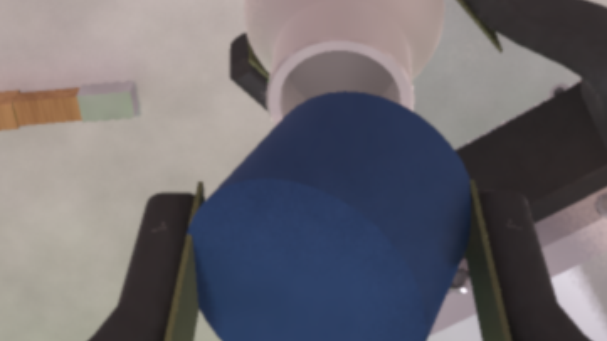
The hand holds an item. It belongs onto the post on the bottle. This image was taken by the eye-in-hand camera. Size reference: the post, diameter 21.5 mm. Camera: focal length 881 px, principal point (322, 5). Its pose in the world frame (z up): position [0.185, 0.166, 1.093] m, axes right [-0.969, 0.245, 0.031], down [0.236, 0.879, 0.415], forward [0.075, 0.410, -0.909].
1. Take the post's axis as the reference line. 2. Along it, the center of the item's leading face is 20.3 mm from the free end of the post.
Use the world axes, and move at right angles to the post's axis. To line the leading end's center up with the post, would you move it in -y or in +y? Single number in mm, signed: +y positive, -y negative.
-0.4
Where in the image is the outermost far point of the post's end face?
(339, 160)
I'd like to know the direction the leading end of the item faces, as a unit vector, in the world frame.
[-0.40, 0.14, -0.91]
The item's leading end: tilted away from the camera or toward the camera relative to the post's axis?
away
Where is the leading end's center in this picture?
(367, 190)
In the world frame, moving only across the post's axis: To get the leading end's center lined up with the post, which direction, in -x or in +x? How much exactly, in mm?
3.8 mm +x
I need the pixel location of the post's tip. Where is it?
(339, 103)
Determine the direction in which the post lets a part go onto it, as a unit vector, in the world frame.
[-0.08, -0.02, -1.00]
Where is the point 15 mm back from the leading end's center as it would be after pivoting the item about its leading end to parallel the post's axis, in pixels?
(367, 278)
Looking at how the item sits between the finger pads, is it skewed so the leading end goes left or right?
right
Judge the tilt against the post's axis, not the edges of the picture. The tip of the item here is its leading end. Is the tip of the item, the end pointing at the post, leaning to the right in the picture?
Yes
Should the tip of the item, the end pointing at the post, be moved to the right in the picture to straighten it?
No
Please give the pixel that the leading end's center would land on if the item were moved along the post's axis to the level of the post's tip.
(366, 100)
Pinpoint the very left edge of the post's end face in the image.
(269, 101)
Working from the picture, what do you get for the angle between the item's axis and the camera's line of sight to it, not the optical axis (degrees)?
39
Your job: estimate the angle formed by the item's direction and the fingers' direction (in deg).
23
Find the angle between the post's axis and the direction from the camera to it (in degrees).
33
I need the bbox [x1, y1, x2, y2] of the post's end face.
[269, 41, 411, 160]
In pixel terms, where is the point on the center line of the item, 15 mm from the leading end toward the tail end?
(319, 262)
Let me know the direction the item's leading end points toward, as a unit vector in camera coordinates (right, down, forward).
[0.39, -0.35, 0.85]
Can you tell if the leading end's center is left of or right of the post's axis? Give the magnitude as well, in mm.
3.8 mm right
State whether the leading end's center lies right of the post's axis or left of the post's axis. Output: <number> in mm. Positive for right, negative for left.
3.8
